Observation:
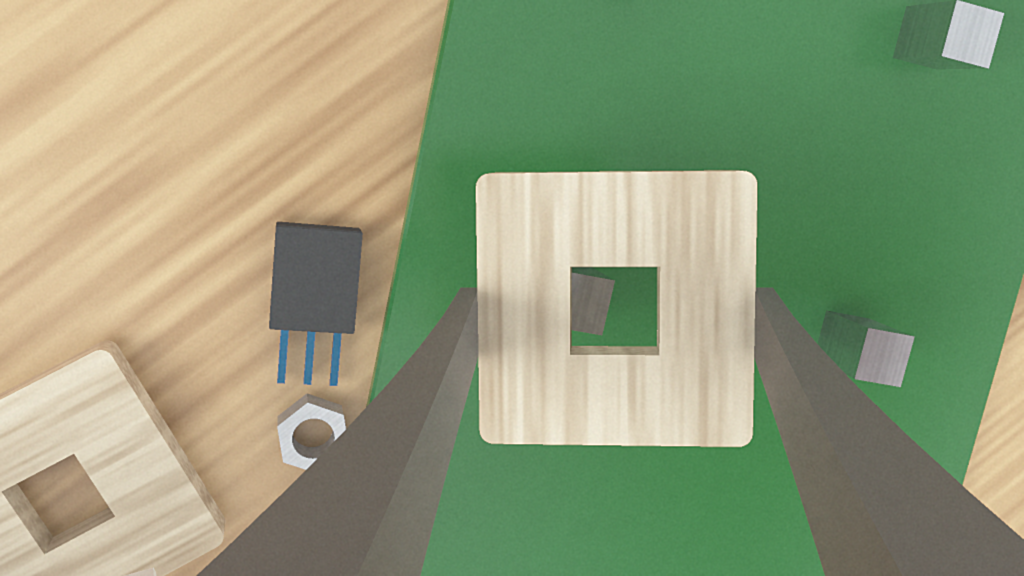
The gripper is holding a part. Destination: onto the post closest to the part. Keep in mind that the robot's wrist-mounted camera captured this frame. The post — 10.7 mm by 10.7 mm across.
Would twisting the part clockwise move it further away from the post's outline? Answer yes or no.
No
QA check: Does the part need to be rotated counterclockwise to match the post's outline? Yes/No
No
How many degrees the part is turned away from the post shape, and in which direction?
13° counterclockwise
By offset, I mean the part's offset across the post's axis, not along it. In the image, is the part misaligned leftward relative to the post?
No
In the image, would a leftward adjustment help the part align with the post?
Yes
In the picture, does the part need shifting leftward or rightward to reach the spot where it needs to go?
It needs shifting leftward.
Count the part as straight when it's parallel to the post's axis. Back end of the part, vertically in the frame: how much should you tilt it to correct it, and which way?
4°, down
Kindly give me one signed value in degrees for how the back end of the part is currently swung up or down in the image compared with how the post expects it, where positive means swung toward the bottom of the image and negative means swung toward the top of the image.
-4°
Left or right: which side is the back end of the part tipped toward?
Left
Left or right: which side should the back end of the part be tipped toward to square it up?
Right
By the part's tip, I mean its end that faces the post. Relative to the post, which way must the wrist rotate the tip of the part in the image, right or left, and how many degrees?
Left, 17 degrees
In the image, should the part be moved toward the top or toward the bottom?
Bottom
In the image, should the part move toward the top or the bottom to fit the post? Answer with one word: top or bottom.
bottom
